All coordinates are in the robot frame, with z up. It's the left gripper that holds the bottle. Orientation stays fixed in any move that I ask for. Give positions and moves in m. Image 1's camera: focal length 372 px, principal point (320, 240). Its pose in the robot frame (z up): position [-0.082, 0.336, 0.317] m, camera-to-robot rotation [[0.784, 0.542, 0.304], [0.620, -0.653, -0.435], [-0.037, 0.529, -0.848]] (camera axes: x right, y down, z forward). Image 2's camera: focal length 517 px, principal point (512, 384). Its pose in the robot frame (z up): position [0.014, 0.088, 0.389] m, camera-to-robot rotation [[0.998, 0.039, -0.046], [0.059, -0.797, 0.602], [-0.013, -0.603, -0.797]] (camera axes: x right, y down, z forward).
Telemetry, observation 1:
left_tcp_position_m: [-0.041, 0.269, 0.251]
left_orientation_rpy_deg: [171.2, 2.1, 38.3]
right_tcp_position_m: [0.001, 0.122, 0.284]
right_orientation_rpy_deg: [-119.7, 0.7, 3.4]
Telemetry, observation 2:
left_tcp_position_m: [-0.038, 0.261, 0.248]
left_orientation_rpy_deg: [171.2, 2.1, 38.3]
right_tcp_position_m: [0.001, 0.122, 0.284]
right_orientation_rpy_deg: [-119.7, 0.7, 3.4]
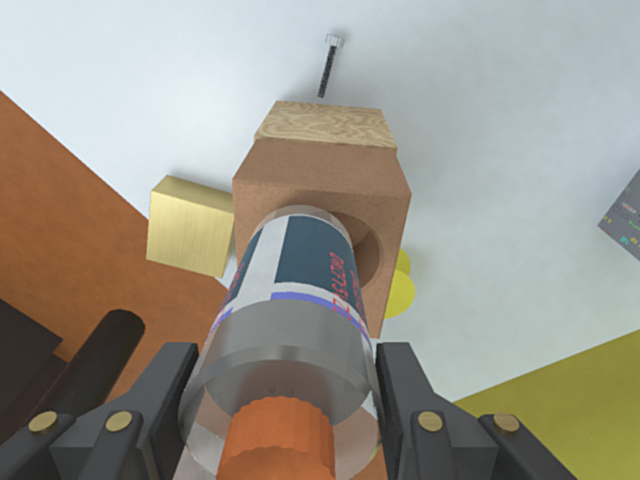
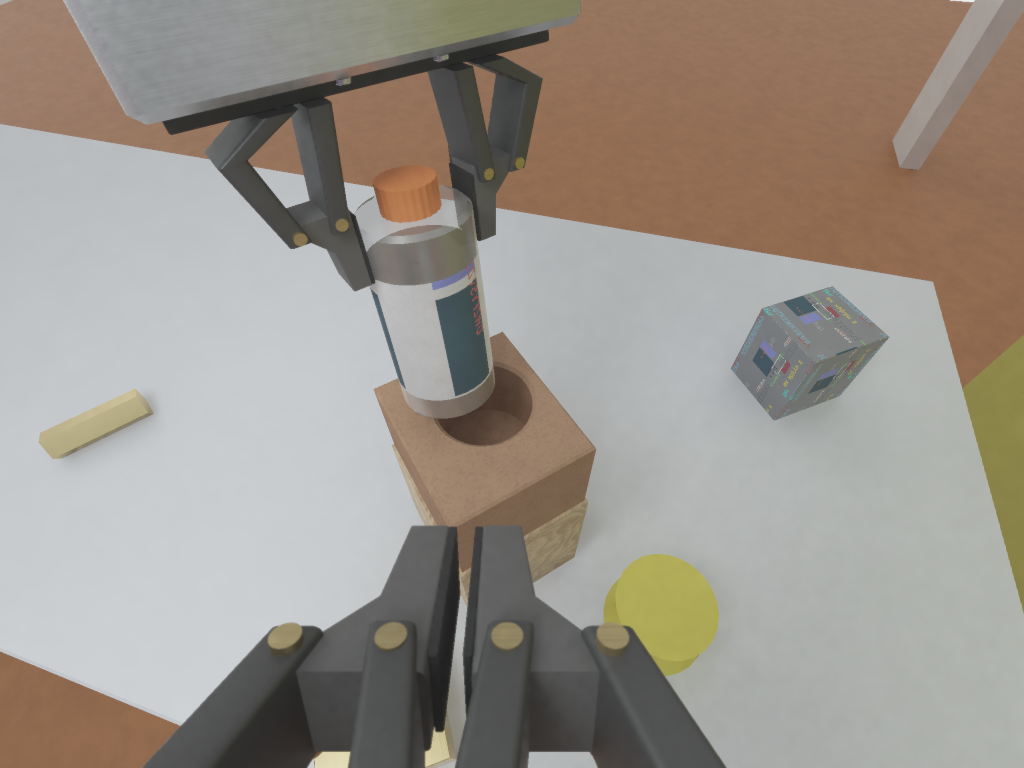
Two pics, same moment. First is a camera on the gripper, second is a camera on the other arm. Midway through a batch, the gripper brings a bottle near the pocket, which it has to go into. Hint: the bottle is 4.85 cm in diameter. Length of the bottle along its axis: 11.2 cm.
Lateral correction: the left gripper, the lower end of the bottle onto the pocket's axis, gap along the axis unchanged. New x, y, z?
[-0.020, 0.260, 0.248]
